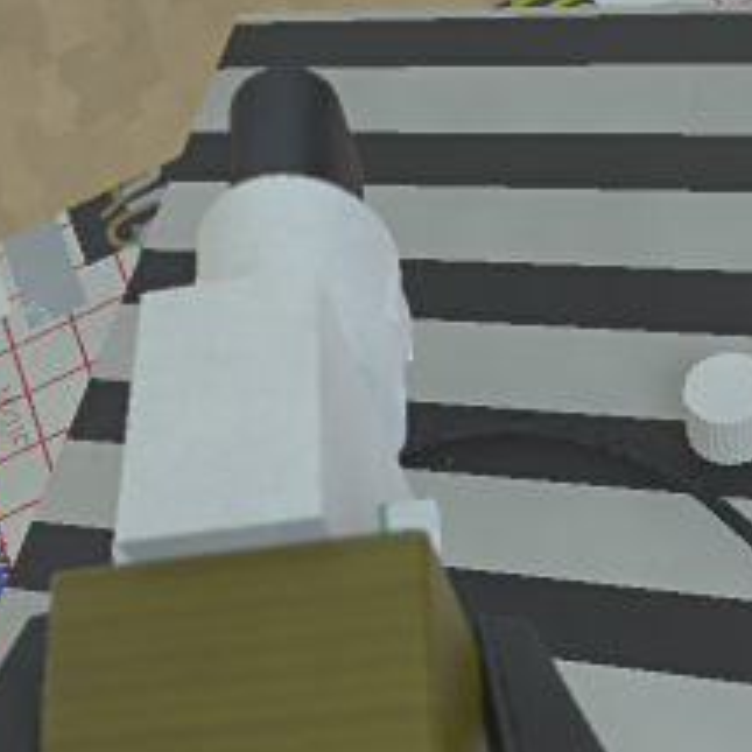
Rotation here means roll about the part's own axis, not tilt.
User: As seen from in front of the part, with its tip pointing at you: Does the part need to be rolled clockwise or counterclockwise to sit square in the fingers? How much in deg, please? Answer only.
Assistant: Counterclockwise, 16°
